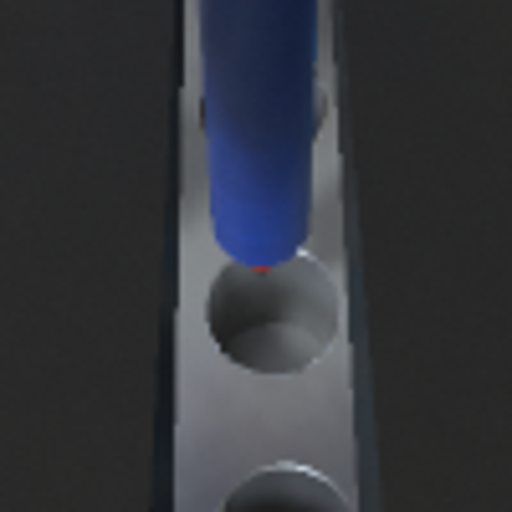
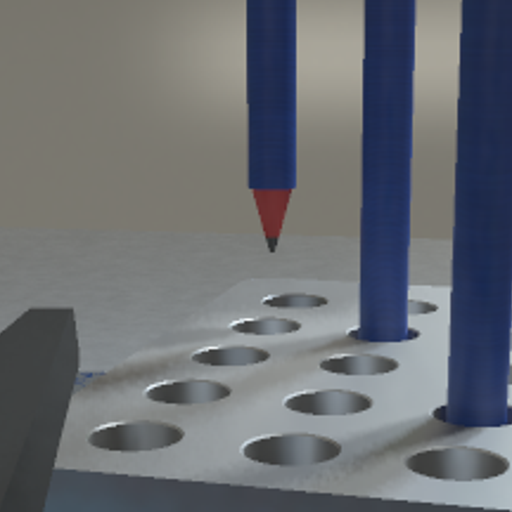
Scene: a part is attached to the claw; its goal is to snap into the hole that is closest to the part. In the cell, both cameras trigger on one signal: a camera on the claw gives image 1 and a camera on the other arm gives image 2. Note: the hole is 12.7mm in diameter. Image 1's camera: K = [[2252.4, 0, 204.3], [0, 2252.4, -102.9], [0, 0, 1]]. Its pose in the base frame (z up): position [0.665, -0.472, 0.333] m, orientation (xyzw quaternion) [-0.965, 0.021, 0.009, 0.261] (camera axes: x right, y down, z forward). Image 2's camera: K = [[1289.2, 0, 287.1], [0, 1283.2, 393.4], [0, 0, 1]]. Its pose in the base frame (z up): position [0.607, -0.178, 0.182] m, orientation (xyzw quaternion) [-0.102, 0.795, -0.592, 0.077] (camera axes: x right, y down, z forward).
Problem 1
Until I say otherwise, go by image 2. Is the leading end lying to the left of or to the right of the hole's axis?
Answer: Right

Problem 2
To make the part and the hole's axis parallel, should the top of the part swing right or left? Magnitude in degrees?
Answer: 0.0 degrees

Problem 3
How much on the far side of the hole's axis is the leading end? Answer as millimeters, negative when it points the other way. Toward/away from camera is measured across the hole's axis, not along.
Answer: 0.7

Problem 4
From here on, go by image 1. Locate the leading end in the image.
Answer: (261, 269)

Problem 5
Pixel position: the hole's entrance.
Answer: (273, 309)

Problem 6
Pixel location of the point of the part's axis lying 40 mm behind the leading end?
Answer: (258, 76)

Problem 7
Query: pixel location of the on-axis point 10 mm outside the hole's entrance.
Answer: (273, 271)

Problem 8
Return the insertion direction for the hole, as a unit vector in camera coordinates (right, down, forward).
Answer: [0.03, 0.50, 0.86]

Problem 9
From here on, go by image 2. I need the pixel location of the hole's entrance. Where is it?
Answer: (265, 325)

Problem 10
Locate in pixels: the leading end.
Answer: (272, 252)

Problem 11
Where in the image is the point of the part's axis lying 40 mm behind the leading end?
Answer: (271, 20)

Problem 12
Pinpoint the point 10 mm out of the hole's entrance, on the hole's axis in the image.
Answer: (265, 271)

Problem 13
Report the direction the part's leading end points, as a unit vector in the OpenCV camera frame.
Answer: [0.00, 0.96, 0.29]

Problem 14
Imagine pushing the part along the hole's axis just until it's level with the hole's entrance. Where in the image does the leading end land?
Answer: (272, 324)

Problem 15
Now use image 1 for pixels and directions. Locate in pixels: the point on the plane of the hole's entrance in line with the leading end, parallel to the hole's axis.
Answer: (262, 320)
